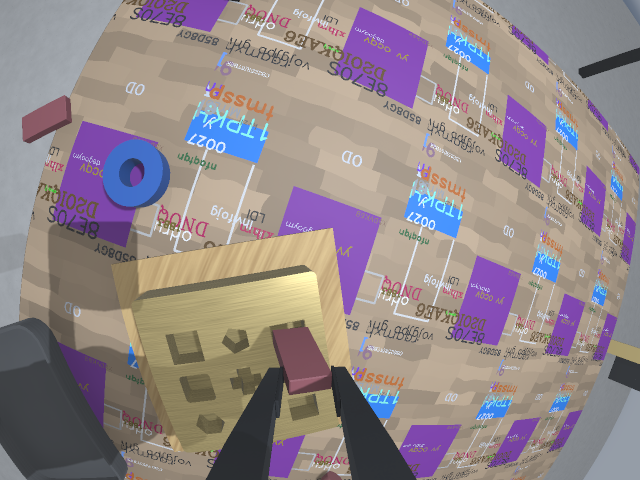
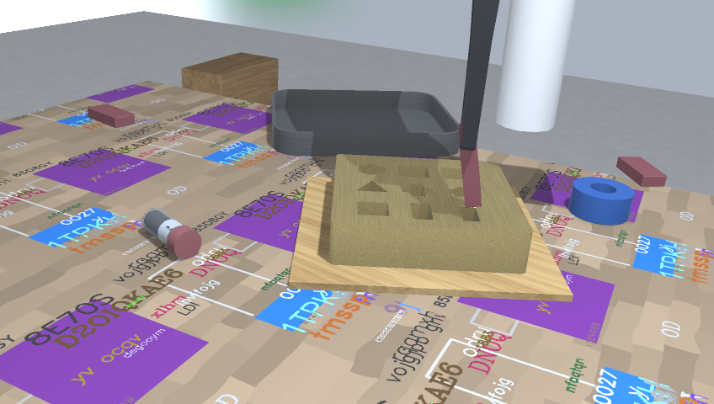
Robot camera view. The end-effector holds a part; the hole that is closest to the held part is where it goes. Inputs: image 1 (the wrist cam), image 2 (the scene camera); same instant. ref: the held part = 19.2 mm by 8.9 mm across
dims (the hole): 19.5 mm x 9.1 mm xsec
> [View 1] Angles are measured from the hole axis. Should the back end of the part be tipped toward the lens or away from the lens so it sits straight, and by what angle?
Toward the lens, 12°

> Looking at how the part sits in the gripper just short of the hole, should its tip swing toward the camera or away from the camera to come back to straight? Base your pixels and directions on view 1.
Its tip should swing 12° away from the camera.

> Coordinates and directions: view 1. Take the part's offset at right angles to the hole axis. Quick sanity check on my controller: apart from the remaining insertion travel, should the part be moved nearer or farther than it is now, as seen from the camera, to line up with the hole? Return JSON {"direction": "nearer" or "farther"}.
{"direction": "farther"}

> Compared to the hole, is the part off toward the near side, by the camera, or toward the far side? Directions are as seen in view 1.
Toward the near side, 1 mm.

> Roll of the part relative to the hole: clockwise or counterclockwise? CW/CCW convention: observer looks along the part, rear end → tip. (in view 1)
Clockwise
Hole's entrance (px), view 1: [288, 330]
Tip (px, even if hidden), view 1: [290, 334]
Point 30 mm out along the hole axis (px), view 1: [296, 352]
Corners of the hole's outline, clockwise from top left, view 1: [270, 326], [303, 320], [306, 334], [273, 341]
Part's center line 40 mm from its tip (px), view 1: [309, 381]
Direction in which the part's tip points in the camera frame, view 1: [-0.29, -0.26, 0.92]
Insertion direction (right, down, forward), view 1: [-0.23, -0.07, 0.97]
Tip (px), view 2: [473, 199]
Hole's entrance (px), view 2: [469, 213]
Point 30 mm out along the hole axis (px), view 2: [476, 164]
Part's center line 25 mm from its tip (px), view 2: [469, 158]
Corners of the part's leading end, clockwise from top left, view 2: [466, 192], [480, 191], [480, 206], [466, 207]
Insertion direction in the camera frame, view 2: [-0.05, 0.91, 0.41]
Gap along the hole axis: 9 mm
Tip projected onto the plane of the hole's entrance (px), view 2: [471, 213]
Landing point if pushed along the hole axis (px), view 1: [288, 329]
